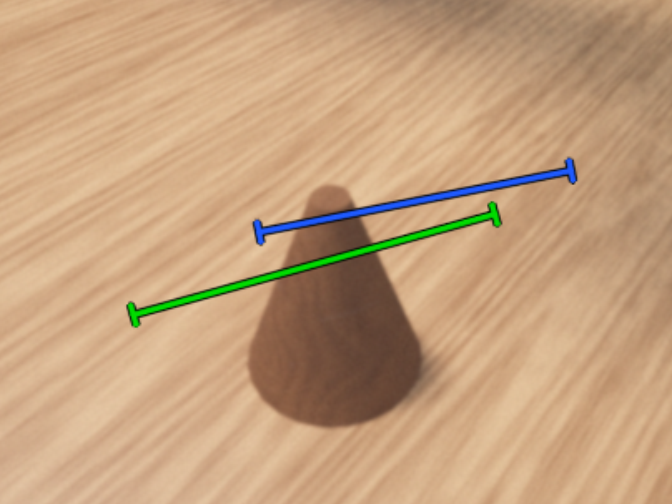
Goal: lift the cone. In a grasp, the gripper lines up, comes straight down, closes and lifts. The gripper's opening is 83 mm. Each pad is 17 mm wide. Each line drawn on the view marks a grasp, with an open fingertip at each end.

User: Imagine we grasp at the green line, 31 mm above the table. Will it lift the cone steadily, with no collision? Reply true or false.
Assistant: true
